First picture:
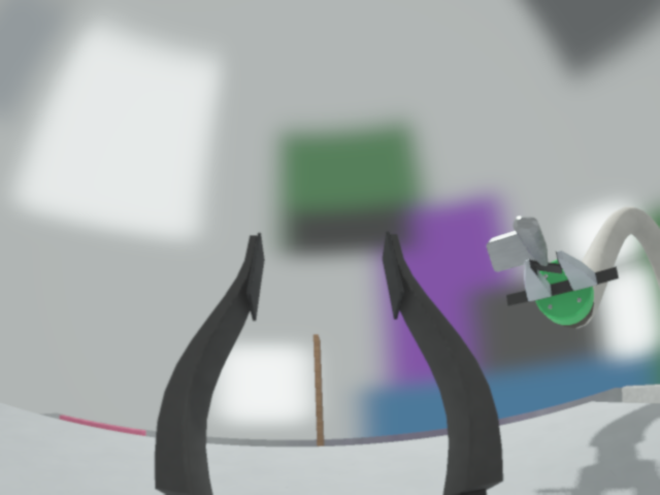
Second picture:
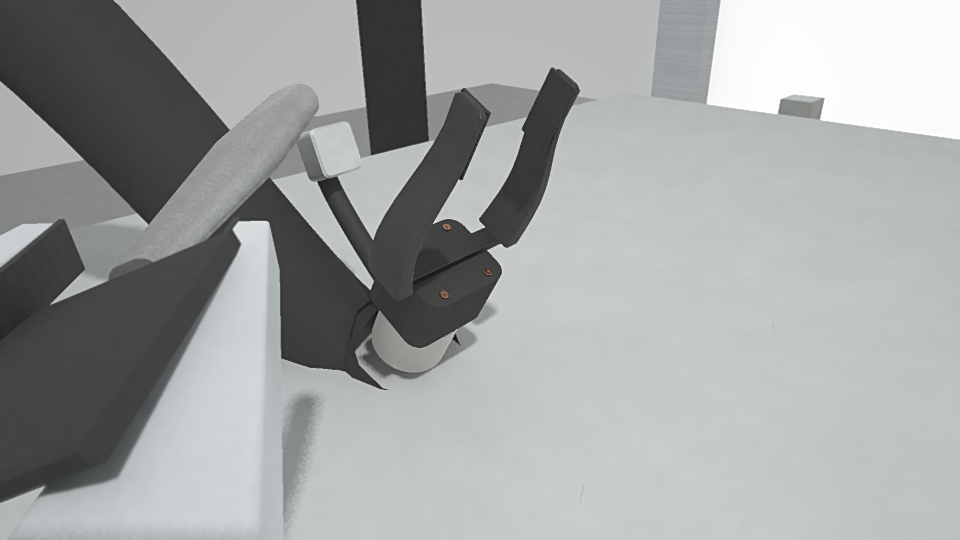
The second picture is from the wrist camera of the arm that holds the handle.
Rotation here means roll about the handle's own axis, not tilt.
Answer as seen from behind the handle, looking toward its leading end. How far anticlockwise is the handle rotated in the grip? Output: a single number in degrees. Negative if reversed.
+21
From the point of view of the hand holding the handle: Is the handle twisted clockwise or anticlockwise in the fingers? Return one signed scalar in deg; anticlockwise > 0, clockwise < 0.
+21
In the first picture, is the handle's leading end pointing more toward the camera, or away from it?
Toward
